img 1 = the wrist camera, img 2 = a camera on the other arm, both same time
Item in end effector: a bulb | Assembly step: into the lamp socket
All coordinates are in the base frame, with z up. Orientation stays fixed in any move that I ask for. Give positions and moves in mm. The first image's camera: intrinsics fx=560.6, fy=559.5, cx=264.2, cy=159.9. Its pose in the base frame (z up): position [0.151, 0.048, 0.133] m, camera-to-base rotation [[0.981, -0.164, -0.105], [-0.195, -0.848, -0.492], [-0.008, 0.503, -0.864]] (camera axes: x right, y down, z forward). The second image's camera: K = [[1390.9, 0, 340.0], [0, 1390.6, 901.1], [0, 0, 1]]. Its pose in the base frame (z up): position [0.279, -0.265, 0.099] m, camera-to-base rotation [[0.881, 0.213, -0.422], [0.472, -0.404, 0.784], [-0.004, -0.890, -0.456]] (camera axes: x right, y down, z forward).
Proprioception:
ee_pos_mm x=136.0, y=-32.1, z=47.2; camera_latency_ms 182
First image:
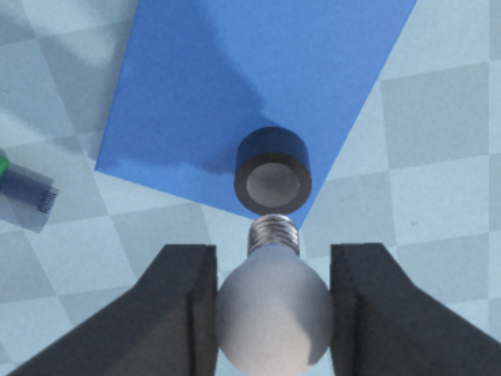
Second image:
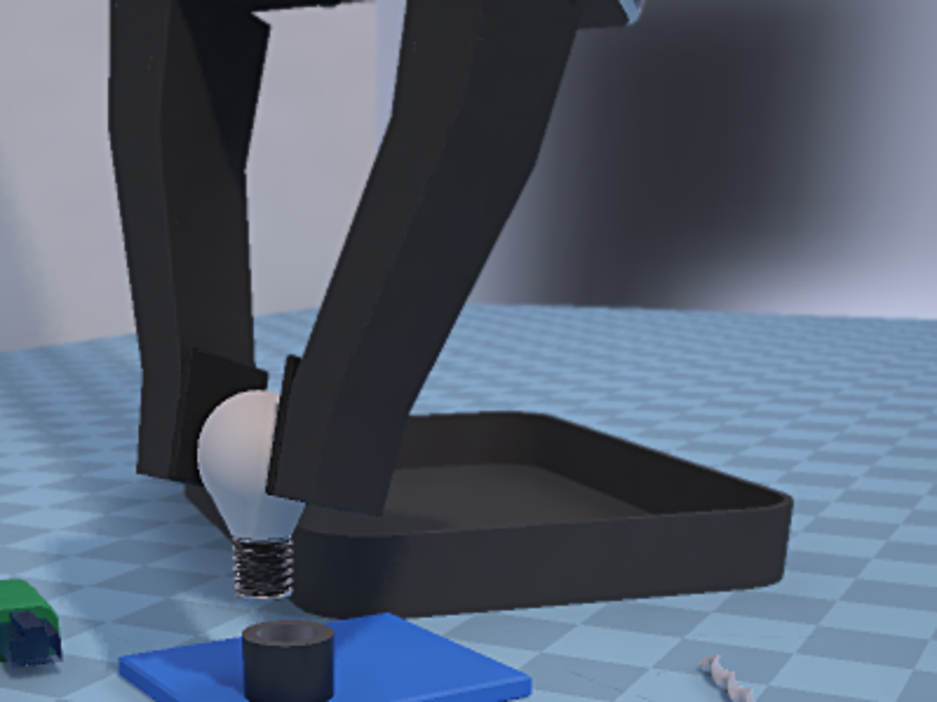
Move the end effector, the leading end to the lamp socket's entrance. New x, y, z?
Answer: x=137.3, y=-25.2, z=37.7
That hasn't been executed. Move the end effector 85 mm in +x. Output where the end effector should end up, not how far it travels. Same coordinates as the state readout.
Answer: x=221.0, y=-32.1, z=47.2
